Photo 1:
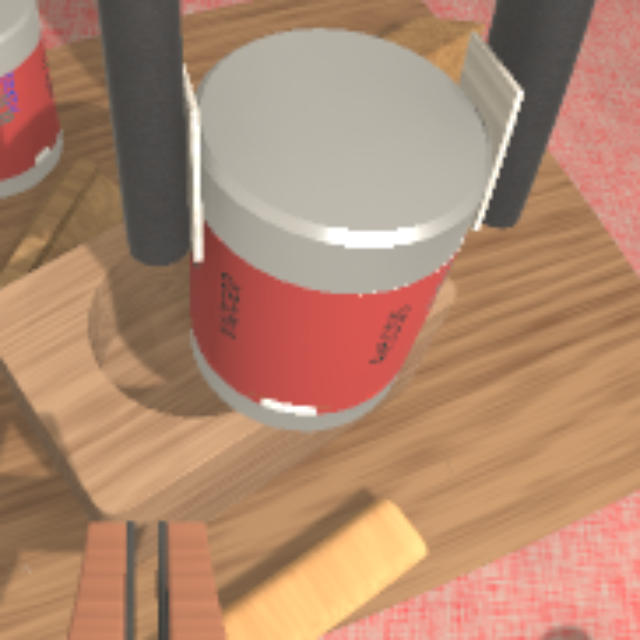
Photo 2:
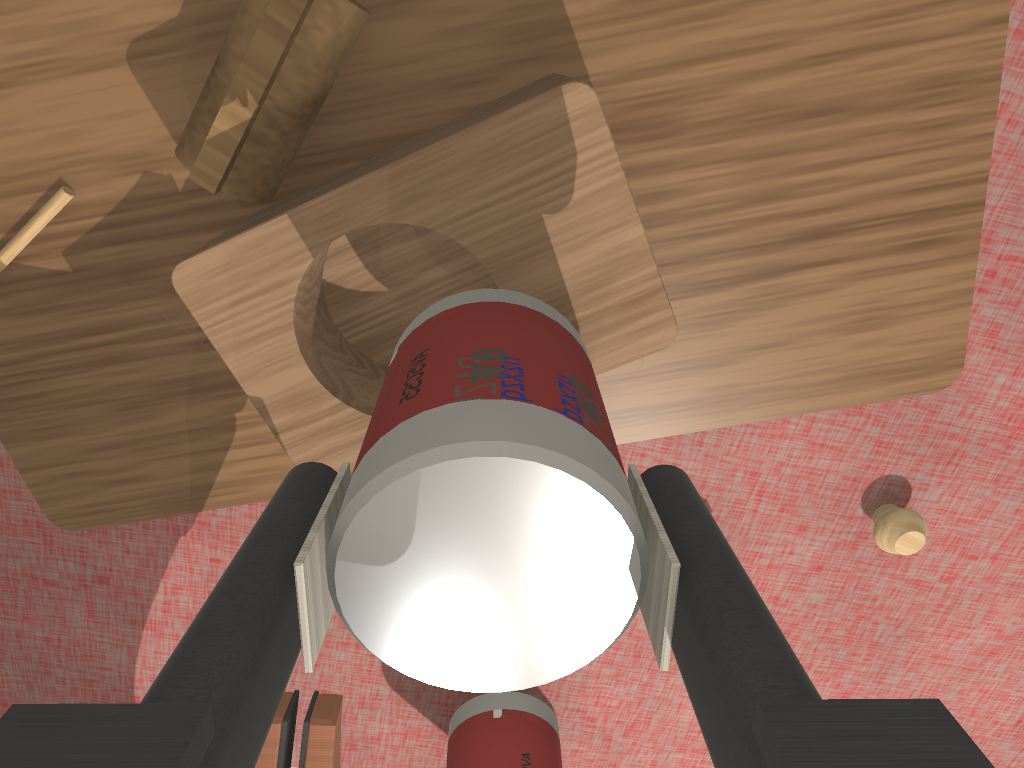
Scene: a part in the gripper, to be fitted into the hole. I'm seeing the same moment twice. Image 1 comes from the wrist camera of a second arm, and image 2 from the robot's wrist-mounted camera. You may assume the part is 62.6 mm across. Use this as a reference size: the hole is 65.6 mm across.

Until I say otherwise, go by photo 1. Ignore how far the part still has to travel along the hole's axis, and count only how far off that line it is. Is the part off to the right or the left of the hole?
It's off to the right.
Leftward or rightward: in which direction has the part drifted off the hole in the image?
Rightward
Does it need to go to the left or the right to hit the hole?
left
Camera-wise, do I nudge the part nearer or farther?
farther
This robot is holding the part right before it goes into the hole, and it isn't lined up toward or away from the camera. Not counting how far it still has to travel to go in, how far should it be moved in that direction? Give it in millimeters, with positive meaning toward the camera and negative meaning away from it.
-5.7 mm
